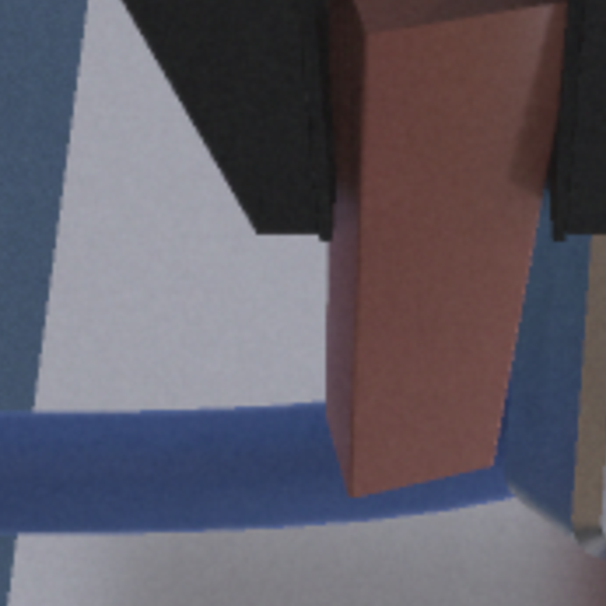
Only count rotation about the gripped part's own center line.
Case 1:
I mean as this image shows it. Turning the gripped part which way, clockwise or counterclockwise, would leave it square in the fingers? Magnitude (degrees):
16° clockwise
